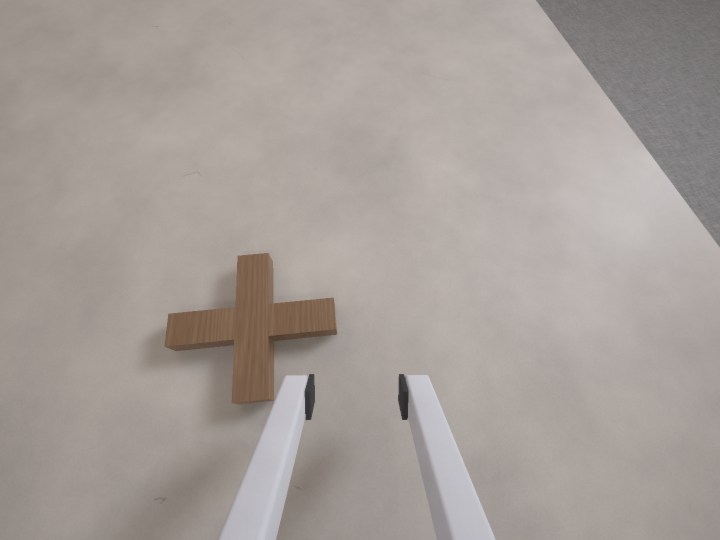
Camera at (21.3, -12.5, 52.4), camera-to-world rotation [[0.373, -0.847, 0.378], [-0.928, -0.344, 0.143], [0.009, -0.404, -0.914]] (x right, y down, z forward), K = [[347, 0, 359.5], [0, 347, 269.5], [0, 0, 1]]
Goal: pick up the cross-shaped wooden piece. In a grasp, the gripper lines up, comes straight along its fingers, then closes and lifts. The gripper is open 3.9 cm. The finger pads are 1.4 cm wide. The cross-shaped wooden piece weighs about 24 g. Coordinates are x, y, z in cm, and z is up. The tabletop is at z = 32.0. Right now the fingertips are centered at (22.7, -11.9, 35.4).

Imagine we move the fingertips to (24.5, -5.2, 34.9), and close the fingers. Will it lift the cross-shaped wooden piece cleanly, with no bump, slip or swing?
No.

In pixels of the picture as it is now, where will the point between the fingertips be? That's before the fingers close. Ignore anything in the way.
(252, 305)

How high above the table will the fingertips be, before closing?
2.9 cm

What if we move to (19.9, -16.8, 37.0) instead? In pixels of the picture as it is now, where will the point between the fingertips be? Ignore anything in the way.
(449, 508)

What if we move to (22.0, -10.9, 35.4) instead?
(330, 395)
